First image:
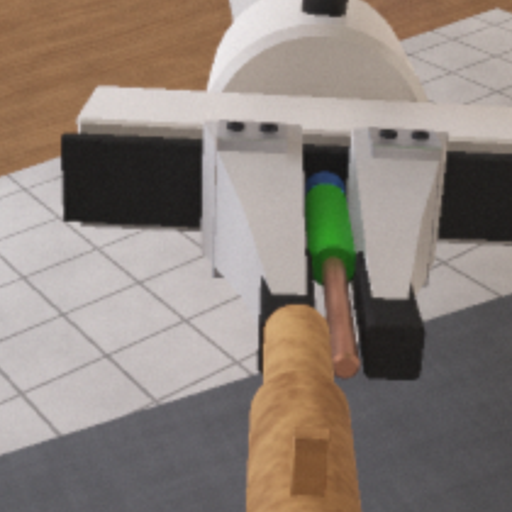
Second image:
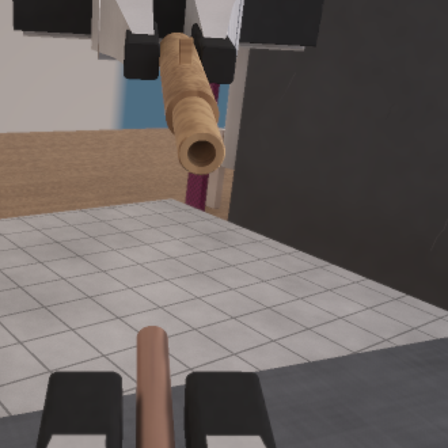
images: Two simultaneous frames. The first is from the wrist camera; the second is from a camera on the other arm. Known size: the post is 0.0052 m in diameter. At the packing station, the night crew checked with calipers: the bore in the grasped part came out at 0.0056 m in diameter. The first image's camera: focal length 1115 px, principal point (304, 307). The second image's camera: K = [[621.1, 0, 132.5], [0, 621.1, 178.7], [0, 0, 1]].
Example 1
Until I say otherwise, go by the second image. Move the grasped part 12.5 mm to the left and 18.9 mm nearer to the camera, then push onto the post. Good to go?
Not yet. That move goes the wrong way. Shift the grasped part 12.5 mm to the left and 18.9 mm further from the camera. Then push it straight on.
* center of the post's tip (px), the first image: (345, 367)
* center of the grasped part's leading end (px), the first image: (296, 333)
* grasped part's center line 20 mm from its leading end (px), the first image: (299, 401)
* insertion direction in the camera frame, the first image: [-0.02, -0.41, 0.91]
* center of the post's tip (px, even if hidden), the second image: (152, 335)
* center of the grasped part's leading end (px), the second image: (201, 153)
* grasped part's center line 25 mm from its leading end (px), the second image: (191, 113)
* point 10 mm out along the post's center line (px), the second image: (151, 300)
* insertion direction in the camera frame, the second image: [-0.01, 0.41, -0.91]
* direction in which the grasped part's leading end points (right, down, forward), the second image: [-0.01, 0.41, -0.91]
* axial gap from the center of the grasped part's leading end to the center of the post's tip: 29.6 mm
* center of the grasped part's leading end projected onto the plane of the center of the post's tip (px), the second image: (219, 226)
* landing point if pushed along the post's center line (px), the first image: (294, 256)
